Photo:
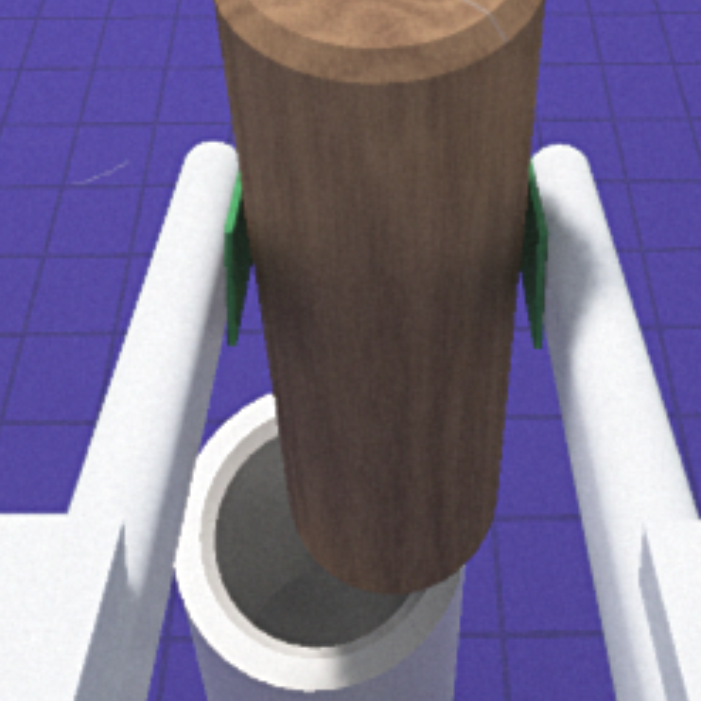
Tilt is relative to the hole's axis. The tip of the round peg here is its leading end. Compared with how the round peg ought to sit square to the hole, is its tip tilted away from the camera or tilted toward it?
Away from the camera

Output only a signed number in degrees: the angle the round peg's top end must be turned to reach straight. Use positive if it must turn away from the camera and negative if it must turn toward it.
2

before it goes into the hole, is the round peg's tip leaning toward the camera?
no

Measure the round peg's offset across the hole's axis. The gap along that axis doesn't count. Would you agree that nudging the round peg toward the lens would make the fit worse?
No

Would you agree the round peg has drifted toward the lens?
No

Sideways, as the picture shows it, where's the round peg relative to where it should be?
Too far right

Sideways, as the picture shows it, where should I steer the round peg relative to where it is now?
Further left

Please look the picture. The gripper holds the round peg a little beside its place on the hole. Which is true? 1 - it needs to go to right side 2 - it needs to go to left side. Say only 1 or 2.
2
